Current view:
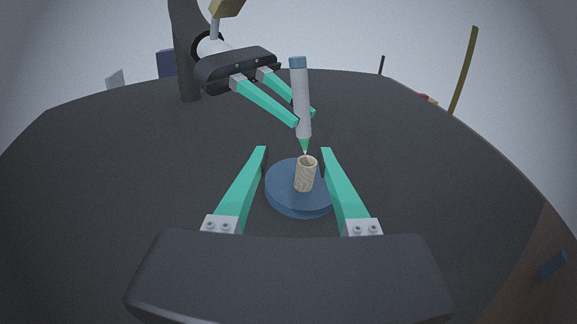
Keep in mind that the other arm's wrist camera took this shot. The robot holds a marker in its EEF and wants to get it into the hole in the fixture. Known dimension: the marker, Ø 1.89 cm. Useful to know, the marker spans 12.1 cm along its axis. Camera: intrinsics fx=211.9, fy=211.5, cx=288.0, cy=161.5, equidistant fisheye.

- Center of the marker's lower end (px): [305, 154]
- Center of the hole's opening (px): [307, 160]
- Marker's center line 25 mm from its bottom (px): [303, 136]
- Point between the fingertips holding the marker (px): [304, 119]
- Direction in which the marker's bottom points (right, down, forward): [0.10, 0.83, 0.55]
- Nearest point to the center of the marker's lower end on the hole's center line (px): [308, 155]
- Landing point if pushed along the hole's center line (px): [304, 159]

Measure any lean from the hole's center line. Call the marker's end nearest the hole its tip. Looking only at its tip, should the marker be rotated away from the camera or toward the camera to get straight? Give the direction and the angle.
Away from the camera, 3°

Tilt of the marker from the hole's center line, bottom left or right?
Right

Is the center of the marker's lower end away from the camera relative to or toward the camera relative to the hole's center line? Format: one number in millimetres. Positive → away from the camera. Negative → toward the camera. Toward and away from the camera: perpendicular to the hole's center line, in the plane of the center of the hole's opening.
+3
